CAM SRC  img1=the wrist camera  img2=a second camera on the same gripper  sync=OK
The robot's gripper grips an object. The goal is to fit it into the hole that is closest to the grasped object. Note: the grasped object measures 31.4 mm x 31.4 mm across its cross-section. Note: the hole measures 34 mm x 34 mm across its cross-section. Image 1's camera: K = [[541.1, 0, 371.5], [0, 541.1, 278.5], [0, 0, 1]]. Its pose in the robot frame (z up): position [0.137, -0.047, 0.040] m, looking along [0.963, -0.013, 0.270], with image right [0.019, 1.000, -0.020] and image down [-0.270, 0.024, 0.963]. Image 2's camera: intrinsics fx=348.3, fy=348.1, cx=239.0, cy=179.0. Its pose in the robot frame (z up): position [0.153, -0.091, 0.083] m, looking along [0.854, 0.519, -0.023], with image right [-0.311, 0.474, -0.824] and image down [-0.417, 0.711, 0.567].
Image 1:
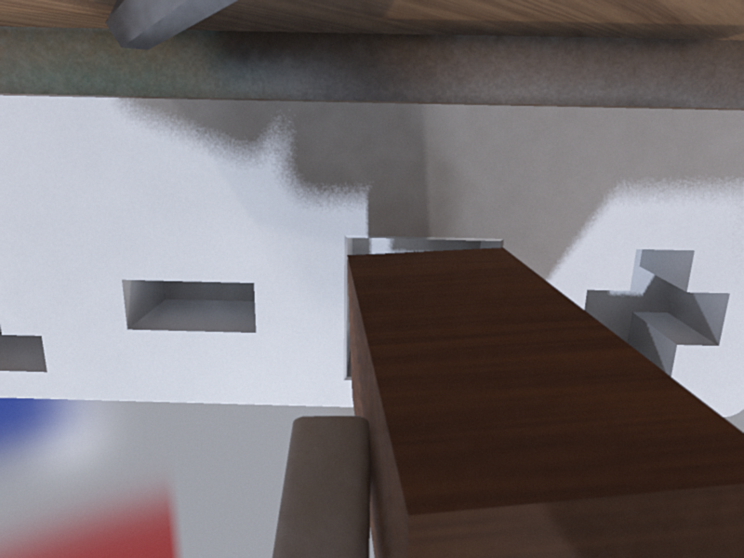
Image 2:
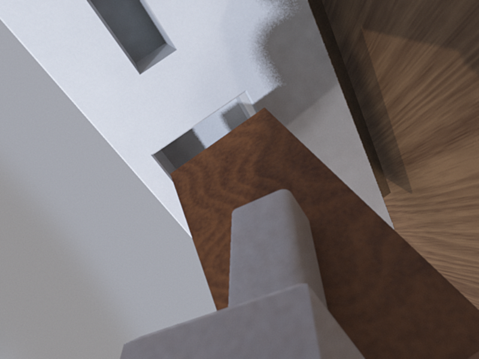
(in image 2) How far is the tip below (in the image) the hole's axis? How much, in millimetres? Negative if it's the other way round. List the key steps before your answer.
Tip at (243, 177), hole at (227, 164)
Gap along the axis ≈ 12.3 mm
Pushed straight in, it lands at (231, 161)
Its miss has a component of 2.1 px toward the top of the picture
Scale that way ≈ 2.79 px/mm
Offset = 2.1 / 2.79 = 0.8 mm
Final answer: -0.8
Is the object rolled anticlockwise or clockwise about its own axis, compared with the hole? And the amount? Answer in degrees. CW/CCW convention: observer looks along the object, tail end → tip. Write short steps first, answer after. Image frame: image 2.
Across its tip, its midline runs from (200, 207) to (286, 147)
Matched to the hole, that would run from (199, 205) to (287, 148)
So it's rolled about 2° anticlockwise
Final answer: anticlockwise, 2°
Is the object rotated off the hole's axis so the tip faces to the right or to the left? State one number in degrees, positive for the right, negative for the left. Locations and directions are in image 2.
-1
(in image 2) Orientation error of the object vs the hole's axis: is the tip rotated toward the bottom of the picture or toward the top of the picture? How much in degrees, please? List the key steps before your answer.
Tip at (243, 177)
50 mm back along its center line: (334, 317)
If it were straight, that would be at (334, 293)
The difference has a component of 27.2 px toward the bottom of the picture
At about 4.12 px/mm, that's 27.2 / 4.12 = 6.6 mm
Its tail end leans asin(6.6 / 50) = 8° that way, so its tip points toward the top of the picture
Final answer: up, 8°
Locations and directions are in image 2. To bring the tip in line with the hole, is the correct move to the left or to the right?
left
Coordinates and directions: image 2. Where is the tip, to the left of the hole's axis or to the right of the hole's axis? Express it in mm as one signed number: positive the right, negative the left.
1.5
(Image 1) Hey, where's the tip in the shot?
(425, 324)
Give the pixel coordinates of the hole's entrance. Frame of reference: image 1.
(420, 312)
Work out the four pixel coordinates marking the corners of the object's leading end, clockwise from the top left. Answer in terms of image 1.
(347, 255), (503, 247), (495, 386), (352, 396)
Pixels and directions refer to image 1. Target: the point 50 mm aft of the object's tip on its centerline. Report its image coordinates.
(509, 488)
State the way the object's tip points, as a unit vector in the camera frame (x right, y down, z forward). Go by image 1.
[-0.11, -0.31, 0.94]
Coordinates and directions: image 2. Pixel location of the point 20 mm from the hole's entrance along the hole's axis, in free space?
(247, 191)
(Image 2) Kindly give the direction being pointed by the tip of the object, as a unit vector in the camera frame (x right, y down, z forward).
[-0.33, -0.53, 0.78]
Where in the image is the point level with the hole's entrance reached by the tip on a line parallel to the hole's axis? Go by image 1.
(421, 305)
